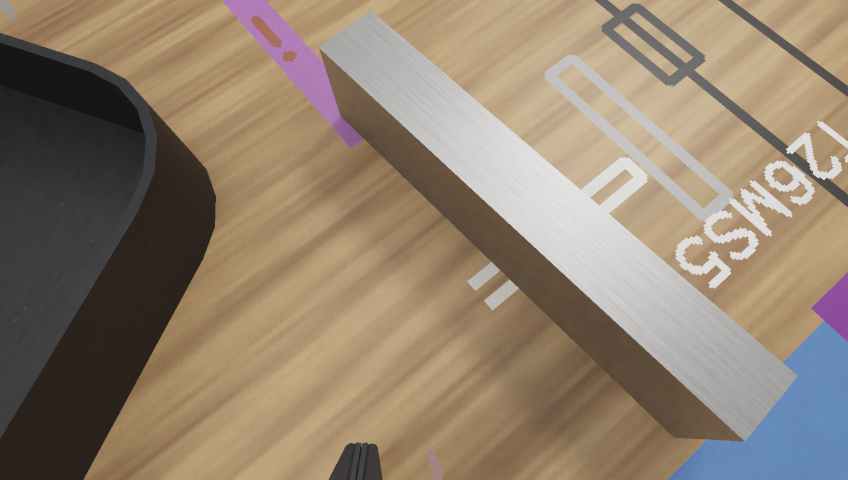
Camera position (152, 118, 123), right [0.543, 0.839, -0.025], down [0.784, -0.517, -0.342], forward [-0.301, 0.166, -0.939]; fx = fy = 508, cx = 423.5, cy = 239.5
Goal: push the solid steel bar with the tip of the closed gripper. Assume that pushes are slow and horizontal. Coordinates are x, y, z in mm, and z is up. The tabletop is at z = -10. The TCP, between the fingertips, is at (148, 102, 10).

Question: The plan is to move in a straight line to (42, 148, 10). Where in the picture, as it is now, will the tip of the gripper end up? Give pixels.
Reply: (312, 17)

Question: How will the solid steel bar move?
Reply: It slides along with almost no turn.
